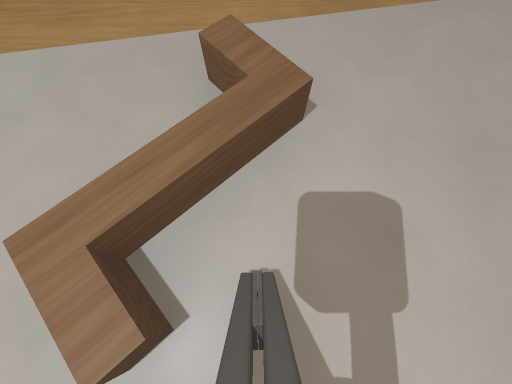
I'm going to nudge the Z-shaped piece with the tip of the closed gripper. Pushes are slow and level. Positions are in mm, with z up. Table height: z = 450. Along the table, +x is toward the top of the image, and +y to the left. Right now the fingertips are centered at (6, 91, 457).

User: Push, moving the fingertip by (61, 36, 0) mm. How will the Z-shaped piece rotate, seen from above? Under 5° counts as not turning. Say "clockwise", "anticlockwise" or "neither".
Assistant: neither

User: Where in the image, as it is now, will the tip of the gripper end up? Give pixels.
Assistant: (188, 160)

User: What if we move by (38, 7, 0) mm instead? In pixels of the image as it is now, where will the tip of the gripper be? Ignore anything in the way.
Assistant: (242, 200)

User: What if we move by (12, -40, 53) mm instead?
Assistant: (411, 222)

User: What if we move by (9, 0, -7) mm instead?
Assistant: (257, 263)
